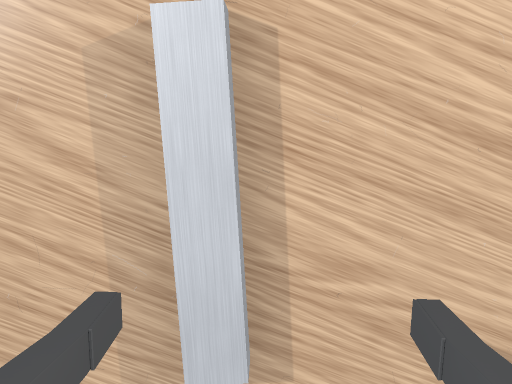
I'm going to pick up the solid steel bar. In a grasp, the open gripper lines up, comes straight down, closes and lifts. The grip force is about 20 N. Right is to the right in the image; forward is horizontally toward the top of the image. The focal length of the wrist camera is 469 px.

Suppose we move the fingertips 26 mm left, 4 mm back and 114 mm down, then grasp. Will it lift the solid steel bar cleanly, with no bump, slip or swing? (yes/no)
no

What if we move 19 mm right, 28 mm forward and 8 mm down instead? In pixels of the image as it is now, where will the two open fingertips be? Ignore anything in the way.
(179, 223) and (466, 229)

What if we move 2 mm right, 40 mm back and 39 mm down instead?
(159, 358) and (383, 365)

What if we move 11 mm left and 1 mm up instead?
(86, 311) and (376, 318)

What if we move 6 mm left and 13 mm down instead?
(116, 293) and (383, 300)

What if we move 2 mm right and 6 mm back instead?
(127, 326) and (415, 333)

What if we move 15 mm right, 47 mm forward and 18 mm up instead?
(146, 176) and (497, 182)
